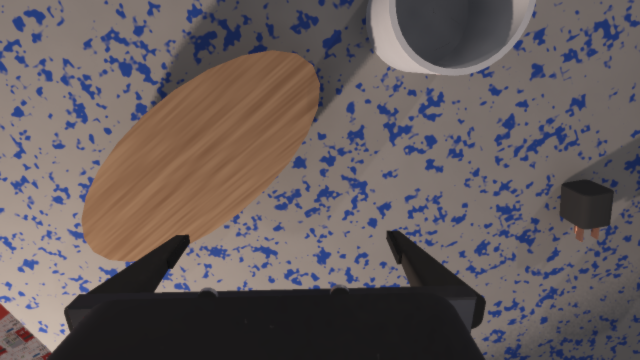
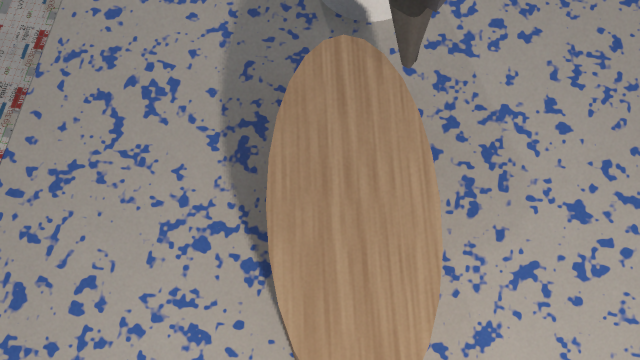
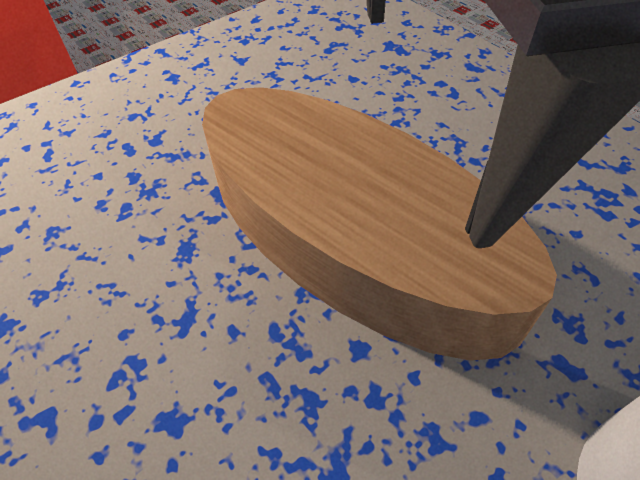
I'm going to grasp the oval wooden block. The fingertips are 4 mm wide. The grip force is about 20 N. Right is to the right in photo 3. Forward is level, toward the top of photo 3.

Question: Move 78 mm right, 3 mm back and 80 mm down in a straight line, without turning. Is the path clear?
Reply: No.
